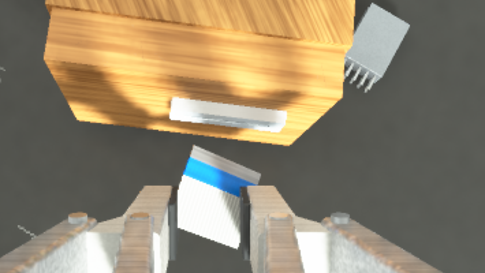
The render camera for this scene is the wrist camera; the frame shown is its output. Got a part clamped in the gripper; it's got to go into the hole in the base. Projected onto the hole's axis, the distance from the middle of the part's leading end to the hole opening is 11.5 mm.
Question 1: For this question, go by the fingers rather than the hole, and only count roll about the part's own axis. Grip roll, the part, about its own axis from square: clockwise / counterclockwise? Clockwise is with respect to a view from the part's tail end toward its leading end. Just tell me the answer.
Clockwise
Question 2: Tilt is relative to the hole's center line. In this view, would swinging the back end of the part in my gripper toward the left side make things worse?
Yes
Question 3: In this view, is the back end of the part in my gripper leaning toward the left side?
Yes
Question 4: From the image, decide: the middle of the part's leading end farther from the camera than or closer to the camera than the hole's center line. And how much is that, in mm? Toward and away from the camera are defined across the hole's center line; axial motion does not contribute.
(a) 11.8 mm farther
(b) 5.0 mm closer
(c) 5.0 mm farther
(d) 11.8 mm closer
c
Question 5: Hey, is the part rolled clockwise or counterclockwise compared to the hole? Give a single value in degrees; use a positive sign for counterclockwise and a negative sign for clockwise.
-20
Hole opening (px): (226, 121)
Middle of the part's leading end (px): (227, 160)
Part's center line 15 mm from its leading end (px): (213, 203)
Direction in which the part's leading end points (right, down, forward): [0.31, -0.93, 0.20]
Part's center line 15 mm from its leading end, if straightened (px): (223, 205)
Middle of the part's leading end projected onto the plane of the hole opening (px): (231, 125)
